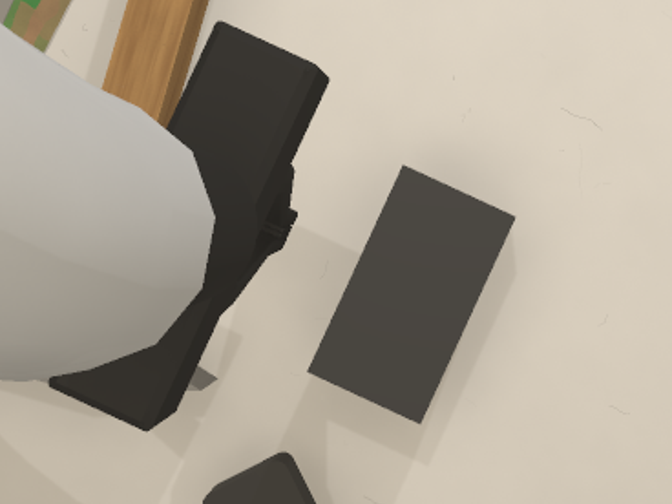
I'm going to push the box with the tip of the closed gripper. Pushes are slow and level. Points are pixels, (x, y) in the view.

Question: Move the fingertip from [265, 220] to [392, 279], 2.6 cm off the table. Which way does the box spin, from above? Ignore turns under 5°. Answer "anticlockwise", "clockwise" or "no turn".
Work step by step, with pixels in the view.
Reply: In the view, it goes mostly right.
The center of mass is at [414, 289].
The push's line passes through the center of mass.
Pushing right, through the center of mass, slides it with almost no turn.
Answer: no turn
